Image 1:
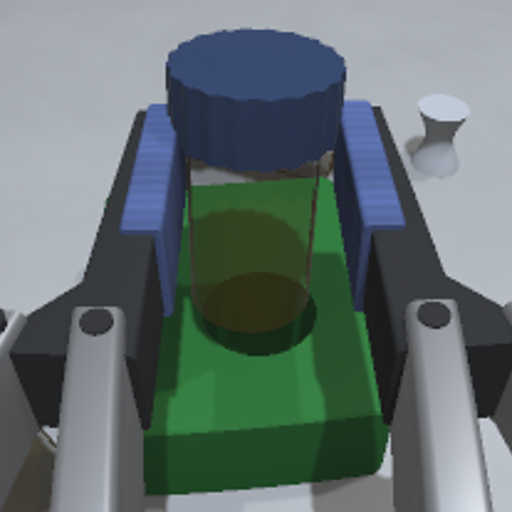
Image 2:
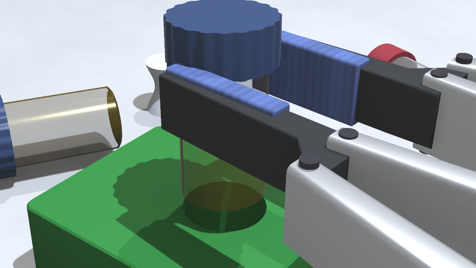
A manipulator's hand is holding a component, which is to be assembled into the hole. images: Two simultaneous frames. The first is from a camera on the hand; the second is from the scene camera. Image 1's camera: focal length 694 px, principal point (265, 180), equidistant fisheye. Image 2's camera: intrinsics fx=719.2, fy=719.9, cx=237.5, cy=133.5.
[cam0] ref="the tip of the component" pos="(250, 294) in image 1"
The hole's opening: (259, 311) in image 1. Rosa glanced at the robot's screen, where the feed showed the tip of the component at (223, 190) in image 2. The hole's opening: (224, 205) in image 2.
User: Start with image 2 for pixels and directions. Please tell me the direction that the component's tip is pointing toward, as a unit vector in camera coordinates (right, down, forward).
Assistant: [0.00, 0.89, 0.45]

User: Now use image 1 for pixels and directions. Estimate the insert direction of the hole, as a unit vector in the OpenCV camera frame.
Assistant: [0.01, 0.80, 0.60]

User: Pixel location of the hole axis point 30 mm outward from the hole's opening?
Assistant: (257, 217)

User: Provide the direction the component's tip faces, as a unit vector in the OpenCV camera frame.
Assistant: [-0.03, 0.84, 0.55]

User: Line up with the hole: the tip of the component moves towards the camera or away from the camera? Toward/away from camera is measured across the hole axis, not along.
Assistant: away

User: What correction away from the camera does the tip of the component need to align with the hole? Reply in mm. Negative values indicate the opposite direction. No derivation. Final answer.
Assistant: 1

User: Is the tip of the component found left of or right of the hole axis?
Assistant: left

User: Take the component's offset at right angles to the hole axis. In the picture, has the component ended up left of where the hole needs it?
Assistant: Yes

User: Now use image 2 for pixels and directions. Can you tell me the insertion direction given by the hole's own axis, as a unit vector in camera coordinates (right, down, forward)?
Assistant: [-0.03, 0.86, 0.51]

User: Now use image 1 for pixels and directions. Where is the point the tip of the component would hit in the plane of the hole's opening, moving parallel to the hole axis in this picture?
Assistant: (250, 315)

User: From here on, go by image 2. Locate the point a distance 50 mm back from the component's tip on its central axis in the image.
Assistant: (222, 43)

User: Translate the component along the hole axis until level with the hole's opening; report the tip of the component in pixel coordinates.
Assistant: (223, 209)

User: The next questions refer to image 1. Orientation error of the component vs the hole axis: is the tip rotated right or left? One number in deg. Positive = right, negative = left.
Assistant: -2

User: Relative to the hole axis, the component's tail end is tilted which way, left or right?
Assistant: right

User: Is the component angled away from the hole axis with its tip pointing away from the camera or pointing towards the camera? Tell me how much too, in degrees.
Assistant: towards, 4°

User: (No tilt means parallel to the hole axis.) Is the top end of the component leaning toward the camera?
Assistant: No

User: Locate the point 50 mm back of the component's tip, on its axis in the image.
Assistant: (255, 102)
